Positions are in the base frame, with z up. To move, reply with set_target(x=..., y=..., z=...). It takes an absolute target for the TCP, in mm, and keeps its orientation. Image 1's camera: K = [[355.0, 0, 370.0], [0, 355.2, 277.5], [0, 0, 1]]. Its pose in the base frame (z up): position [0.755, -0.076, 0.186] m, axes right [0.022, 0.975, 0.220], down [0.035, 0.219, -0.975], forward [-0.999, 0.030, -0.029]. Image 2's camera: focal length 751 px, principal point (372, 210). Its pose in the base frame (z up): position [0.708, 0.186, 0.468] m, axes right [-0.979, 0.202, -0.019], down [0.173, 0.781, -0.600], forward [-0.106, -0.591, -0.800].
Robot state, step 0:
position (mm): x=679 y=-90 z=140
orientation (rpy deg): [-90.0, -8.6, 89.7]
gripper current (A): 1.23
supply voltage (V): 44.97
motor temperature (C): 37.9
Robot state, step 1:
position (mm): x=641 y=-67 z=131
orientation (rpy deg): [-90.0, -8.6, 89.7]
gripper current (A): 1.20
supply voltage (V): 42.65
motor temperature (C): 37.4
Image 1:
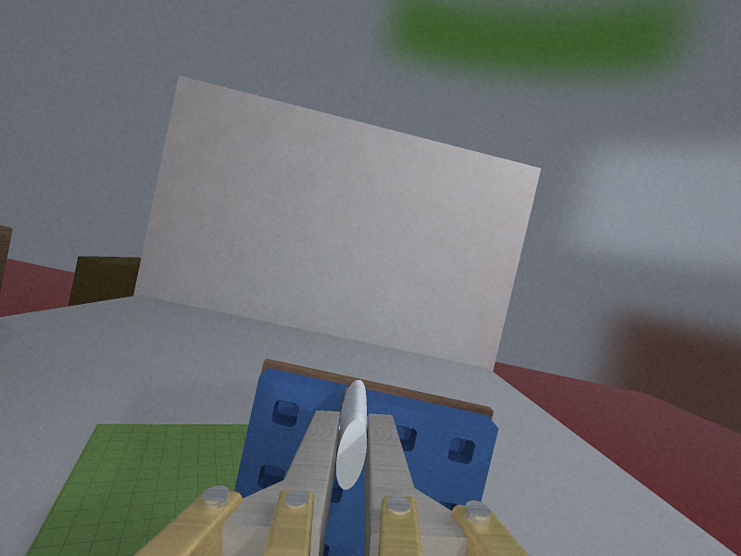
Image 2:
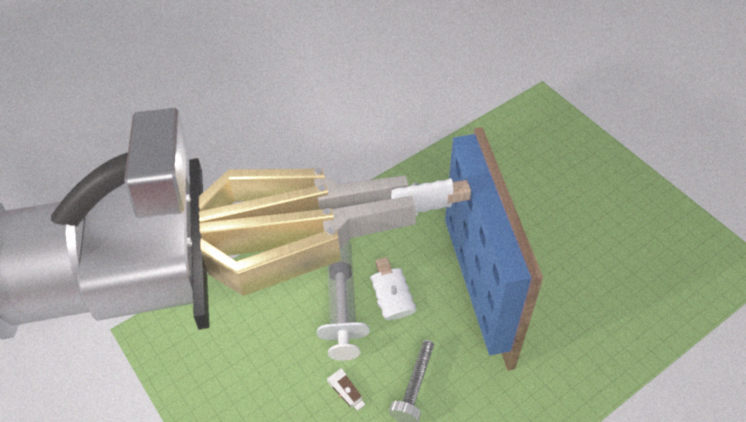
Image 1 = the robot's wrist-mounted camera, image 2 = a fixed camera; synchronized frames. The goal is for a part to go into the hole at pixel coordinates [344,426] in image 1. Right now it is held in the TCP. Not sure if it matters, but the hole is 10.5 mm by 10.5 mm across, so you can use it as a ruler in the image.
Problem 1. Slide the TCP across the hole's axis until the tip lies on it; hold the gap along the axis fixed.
set_target(x=641, y=-68, z=118)
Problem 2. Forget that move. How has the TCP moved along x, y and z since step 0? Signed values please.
x=-38 y=23 z=-9
